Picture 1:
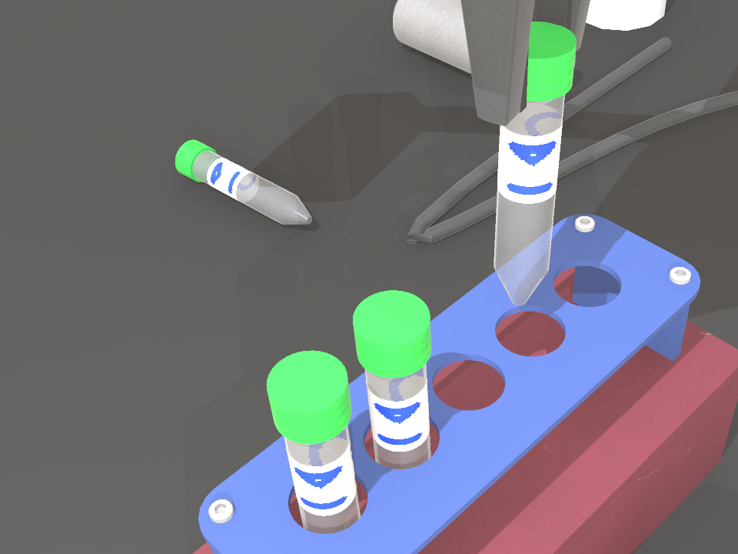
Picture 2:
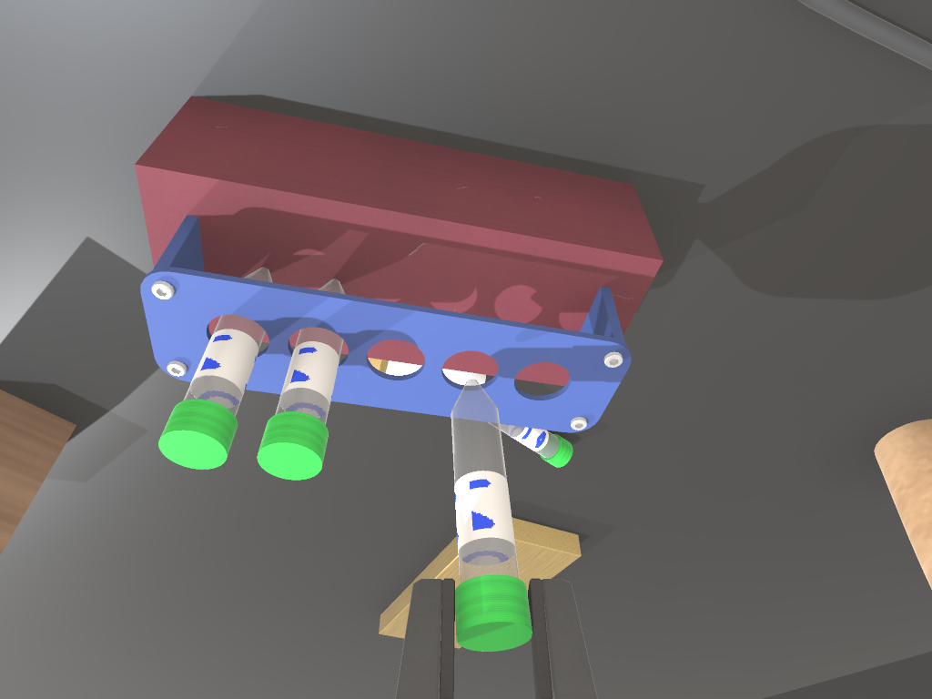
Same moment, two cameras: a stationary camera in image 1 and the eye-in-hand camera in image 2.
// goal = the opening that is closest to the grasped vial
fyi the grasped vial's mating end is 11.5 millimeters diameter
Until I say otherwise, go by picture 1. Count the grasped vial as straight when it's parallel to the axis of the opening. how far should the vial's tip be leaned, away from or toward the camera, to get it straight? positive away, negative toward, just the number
+3°

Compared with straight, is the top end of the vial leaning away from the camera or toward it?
Away

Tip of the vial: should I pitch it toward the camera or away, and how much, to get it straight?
Away, 3°

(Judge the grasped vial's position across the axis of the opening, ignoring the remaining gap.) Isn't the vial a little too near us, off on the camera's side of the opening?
No

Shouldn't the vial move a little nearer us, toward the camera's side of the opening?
Yes

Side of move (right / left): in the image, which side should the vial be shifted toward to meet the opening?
Right

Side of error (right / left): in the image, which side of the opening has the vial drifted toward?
Left

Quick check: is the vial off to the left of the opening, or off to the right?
It's off to the left.
